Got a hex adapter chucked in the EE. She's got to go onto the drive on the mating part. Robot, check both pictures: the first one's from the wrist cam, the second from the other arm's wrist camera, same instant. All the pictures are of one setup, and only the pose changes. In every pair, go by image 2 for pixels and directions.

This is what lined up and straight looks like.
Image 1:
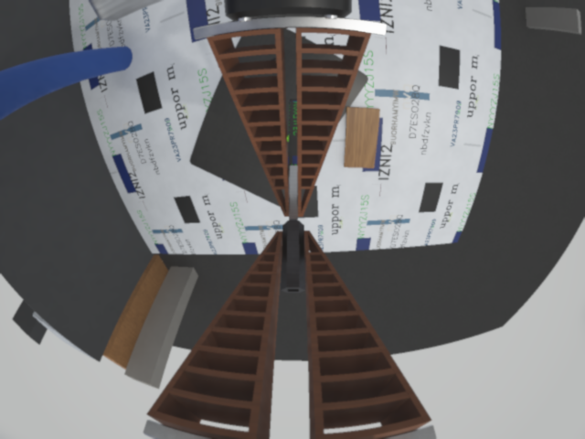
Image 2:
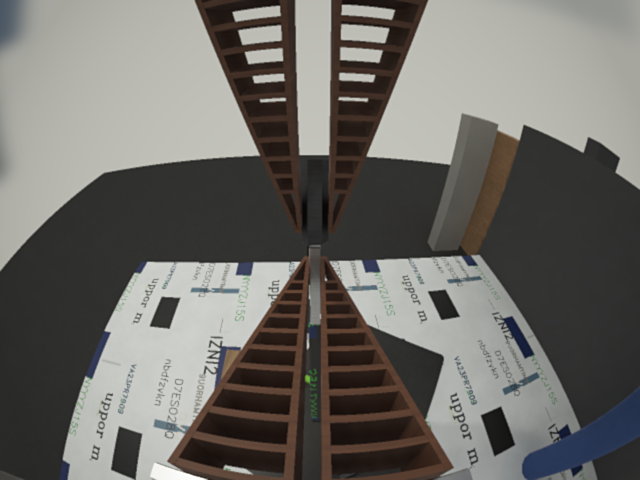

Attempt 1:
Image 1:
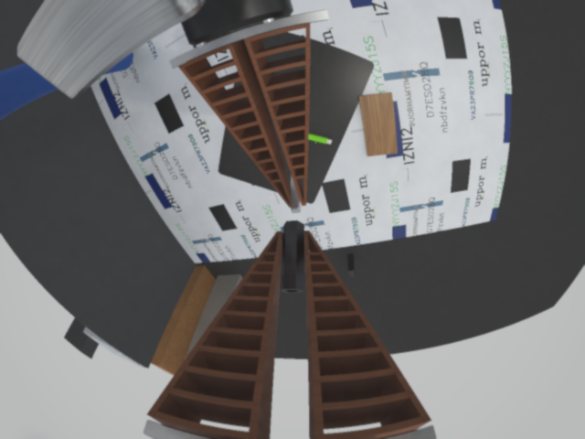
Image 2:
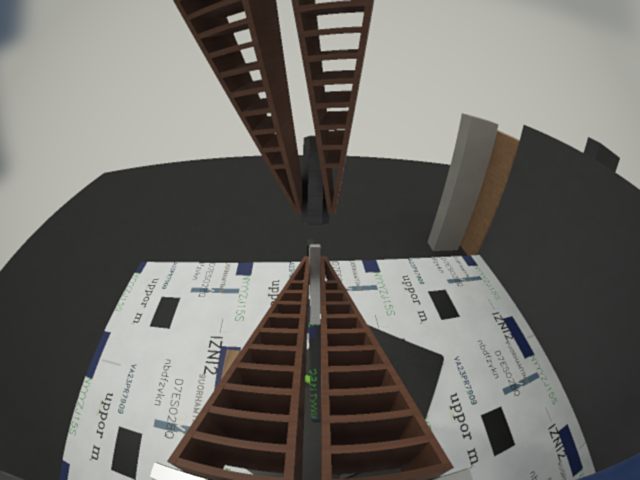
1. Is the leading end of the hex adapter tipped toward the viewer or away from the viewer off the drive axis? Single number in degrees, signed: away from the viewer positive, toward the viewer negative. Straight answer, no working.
-2

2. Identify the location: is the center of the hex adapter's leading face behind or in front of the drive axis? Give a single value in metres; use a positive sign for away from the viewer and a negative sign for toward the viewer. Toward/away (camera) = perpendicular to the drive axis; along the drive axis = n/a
-0.005

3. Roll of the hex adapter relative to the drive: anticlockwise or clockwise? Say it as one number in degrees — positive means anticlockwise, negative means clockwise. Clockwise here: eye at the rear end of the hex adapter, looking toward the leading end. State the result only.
-1

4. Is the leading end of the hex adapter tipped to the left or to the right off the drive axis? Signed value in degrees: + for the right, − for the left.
-2
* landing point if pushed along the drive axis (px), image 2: (315, 248)

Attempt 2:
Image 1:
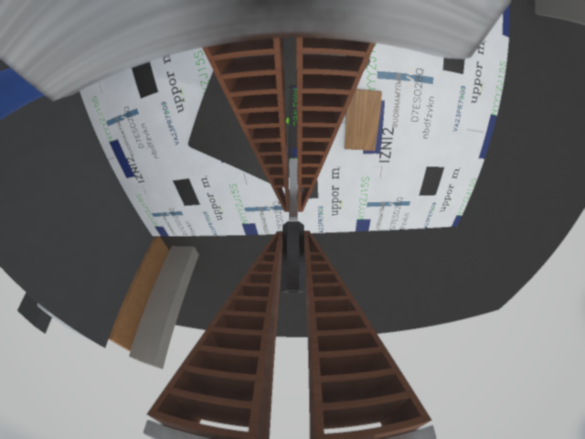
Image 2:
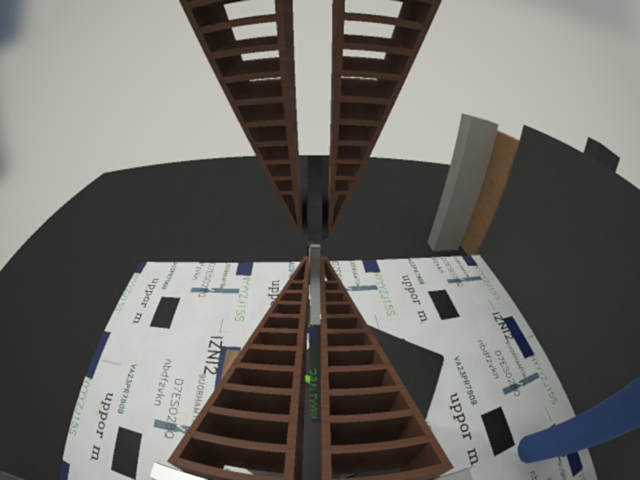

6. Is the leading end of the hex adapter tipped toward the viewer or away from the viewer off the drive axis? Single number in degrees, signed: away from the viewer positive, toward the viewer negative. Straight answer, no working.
0

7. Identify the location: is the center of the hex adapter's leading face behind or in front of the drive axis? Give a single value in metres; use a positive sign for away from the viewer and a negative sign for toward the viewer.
0.000

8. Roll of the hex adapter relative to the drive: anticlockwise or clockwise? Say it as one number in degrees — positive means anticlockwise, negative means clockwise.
0

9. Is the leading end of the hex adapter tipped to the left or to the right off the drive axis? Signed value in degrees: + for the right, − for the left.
0
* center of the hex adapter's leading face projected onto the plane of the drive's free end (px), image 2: (315, 245)

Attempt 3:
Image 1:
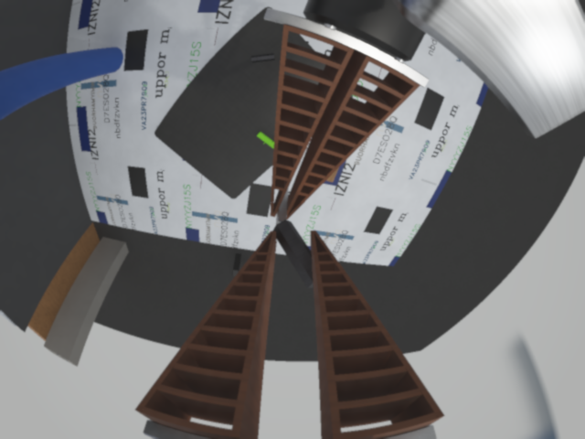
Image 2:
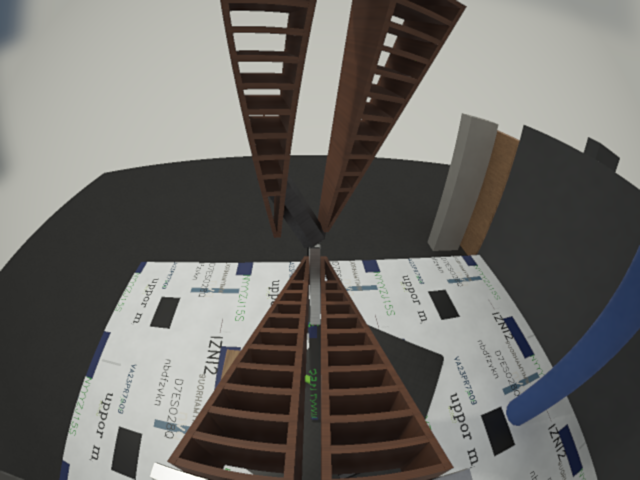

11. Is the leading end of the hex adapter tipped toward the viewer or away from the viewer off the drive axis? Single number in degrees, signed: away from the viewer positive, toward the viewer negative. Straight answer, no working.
10

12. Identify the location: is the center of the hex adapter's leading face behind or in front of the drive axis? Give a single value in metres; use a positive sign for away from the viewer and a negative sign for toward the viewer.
-0.003

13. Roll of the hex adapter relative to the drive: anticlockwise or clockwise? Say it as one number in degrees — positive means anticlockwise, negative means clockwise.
20

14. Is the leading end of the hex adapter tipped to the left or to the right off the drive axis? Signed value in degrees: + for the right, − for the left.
31
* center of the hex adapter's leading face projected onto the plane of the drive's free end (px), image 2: (315, 247)
